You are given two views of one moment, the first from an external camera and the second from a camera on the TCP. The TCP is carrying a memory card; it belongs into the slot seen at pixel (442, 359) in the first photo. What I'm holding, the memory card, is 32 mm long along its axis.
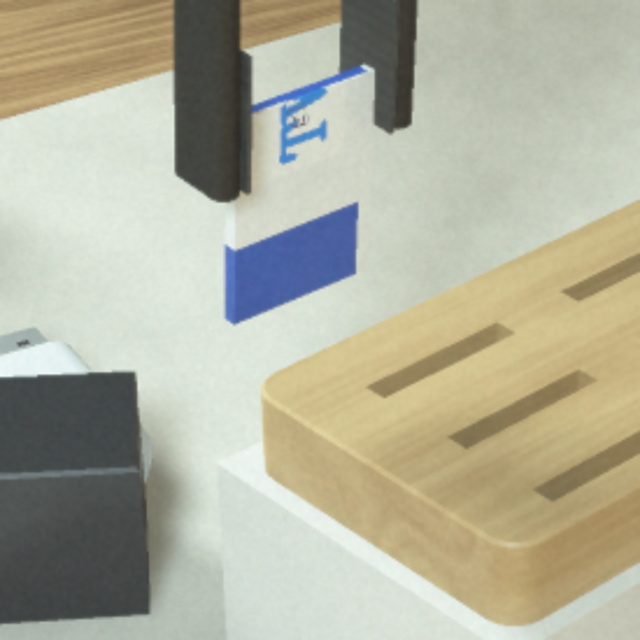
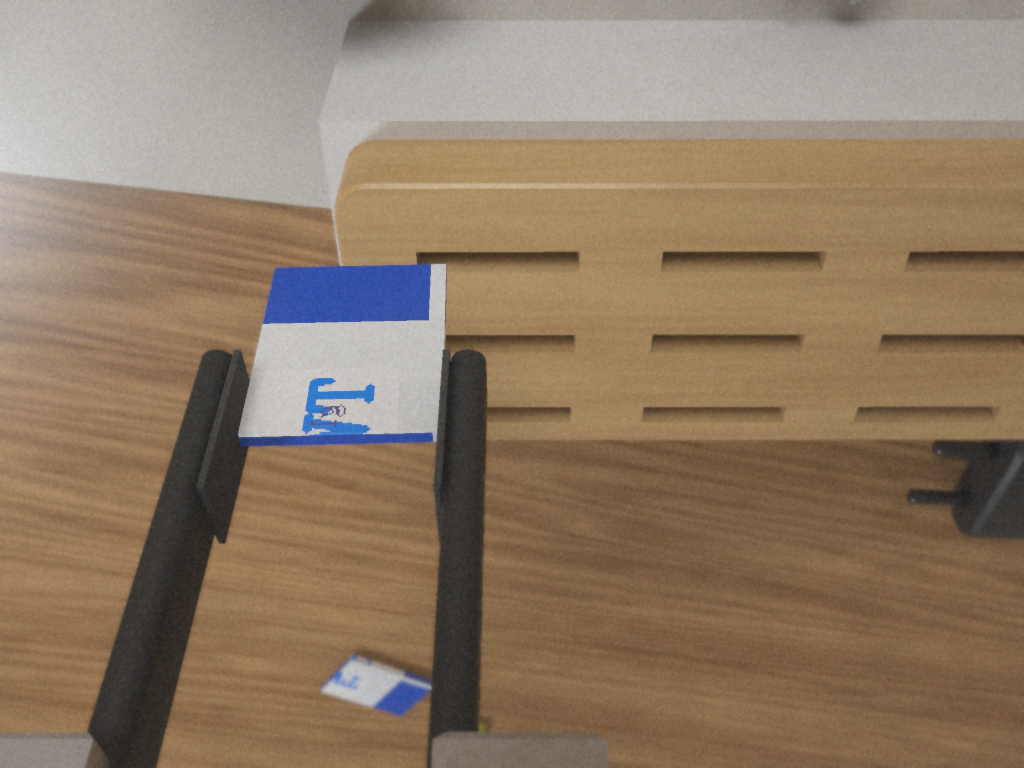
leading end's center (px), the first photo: (296, 294)
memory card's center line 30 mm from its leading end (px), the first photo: (301, 104)
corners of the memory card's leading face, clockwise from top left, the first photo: (224, 319), (357, 264), (366, 270), (234, 326)
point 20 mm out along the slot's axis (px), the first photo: (442, 240)
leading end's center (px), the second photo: (361, 270)
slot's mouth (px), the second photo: (498, 262)
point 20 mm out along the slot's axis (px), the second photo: (496, 343)
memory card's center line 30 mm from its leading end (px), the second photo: (342, 427)
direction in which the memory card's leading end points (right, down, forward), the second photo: [-0.03, -0.71, 0.71]
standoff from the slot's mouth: 14.7 mm
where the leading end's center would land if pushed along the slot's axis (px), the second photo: (372, 213)
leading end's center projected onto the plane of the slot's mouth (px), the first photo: (299, 382)
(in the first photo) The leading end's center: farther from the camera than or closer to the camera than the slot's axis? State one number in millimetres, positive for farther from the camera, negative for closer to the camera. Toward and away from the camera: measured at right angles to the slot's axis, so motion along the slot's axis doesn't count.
-5.7
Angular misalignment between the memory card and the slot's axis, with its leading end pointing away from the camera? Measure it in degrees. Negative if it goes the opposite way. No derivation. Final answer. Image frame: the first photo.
1
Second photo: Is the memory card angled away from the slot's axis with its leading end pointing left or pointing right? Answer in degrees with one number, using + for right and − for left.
-2
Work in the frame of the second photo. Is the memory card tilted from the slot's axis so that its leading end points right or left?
left
